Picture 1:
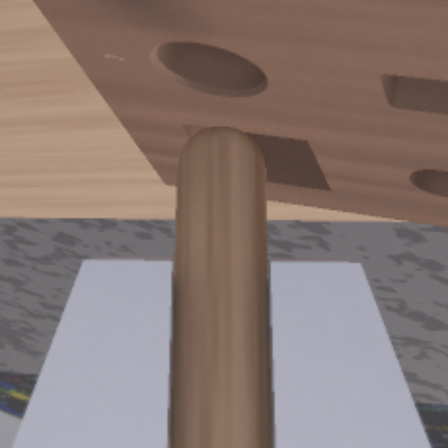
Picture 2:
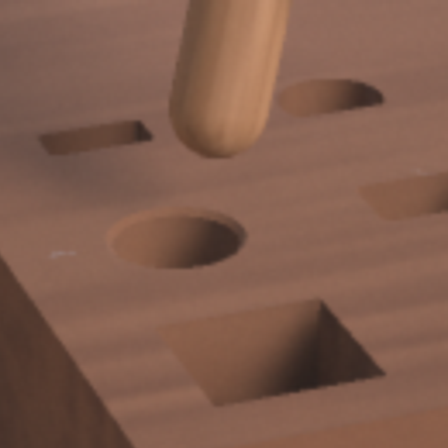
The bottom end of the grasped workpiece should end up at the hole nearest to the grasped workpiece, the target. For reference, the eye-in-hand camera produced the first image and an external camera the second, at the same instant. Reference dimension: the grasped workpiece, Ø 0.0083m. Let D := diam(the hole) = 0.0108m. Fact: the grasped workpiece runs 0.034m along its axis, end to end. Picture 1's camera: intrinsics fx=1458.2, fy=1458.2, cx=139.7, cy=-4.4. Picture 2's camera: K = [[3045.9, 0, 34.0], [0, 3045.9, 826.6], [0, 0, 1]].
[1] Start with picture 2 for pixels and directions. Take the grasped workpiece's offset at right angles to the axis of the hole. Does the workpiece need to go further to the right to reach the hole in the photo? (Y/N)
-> N

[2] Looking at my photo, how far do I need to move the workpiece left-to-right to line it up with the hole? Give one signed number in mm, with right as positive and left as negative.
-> -2.7 mm

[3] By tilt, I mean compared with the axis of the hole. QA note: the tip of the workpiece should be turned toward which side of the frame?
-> Right

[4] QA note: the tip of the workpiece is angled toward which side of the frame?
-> Left

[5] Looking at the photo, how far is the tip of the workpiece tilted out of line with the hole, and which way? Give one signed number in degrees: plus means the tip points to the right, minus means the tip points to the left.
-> -12°

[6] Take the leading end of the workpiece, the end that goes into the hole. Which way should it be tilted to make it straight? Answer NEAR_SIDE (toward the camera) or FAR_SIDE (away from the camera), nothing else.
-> FAR_SIDE

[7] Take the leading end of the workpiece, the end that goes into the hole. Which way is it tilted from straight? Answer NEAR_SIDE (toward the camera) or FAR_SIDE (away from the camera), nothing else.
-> NEAR_SIDE

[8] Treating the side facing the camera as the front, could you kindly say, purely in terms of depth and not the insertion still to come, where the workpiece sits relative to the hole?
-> Behind it

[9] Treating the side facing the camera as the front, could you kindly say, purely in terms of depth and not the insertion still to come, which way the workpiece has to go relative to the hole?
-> Toward the front
